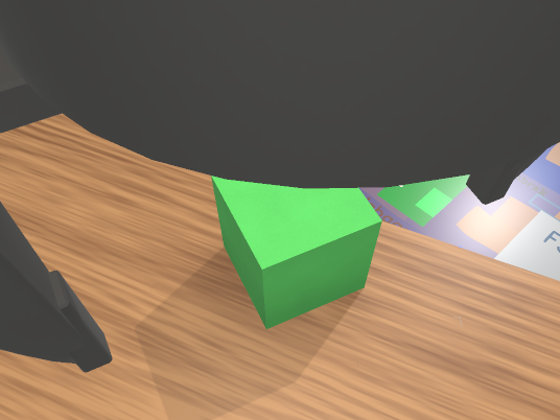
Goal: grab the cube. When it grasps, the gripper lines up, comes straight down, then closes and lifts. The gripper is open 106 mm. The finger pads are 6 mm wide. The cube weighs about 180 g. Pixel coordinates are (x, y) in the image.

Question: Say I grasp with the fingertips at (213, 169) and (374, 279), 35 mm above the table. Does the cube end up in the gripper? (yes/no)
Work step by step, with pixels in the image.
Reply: Way in: clear.
The fingers overlap it by 24 mm from their tips.
Width at the pads: 66 mm
Once gripped, the pads press on it about 20° from head-on.
Weight: about 180 g
Center of mass: (292, 235), 2 mm horizontally from the middle of where it's gripped
The pads can hold that.
Answer: yes
